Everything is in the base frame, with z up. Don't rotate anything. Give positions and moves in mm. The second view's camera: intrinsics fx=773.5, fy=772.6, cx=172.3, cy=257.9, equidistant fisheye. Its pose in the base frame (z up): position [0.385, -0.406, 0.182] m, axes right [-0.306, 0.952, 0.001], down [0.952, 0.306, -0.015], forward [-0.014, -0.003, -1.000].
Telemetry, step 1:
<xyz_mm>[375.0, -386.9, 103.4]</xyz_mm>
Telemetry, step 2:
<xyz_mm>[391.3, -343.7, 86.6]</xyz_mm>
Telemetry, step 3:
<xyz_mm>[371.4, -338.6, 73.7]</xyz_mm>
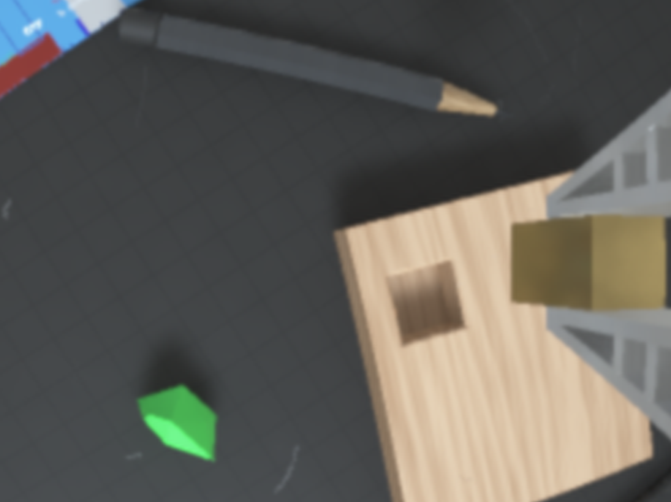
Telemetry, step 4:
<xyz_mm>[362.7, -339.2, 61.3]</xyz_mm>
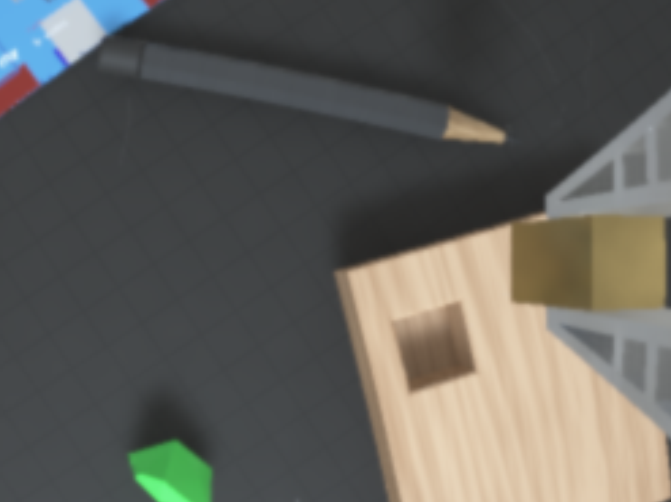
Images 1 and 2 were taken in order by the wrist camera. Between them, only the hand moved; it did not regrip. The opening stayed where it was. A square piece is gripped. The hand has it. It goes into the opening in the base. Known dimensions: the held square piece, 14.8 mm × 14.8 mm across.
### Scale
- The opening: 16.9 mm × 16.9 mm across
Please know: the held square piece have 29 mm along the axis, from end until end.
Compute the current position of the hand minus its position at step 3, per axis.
[-8.7, -0.6, -12.4]

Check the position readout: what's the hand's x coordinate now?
362.7 mm
